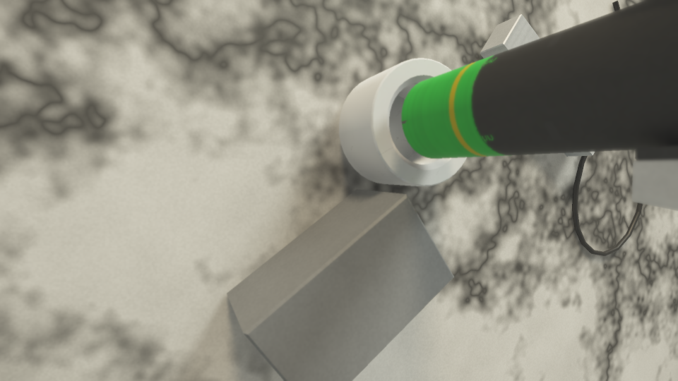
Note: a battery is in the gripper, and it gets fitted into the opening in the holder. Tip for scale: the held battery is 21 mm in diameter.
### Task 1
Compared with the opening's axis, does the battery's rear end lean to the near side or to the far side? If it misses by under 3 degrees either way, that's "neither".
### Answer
neither
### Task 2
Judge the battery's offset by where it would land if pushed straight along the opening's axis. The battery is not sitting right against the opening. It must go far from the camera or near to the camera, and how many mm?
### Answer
Far from the camera, by 2.9 mm.
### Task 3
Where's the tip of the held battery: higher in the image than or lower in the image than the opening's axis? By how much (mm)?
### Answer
Higher, 0.6 mm
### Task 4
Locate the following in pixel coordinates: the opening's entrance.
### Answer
(427, 122)
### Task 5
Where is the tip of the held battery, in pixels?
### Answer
(433, 119)
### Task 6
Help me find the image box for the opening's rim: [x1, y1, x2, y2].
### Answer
[392, 81, 459, 164]
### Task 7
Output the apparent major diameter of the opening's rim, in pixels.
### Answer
83 px
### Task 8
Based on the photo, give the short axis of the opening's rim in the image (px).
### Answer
66 px
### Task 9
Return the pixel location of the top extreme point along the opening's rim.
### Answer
(420, 81)
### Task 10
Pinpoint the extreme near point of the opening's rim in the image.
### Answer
(393, 129)
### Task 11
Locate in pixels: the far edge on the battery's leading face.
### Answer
(463, 113)
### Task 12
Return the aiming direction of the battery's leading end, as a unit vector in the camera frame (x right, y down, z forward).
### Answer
[-0.41, -0.05, 0.91]
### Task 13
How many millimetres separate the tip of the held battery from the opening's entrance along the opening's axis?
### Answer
6.4 mm
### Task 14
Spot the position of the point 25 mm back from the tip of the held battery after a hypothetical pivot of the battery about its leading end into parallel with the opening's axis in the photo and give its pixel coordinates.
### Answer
(513, 103)
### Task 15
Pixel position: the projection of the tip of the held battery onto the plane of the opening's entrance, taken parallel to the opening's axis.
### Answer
(418, 122)
